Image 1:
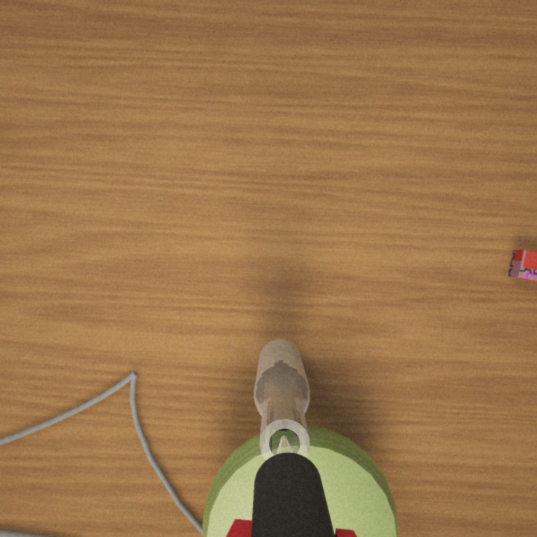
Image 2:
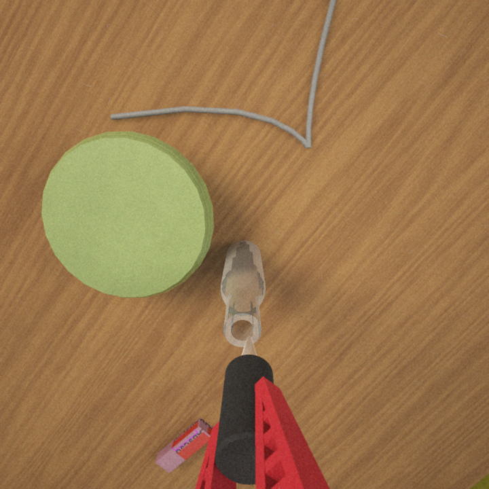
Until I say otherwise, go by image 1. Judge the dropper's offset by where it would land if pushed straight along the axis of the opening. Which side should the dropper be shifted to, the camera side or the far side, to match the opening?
The far side, 3.8 mm.

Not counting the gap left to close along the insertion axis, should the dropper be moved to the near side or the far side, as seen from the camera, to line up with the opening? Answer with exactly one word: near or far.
far
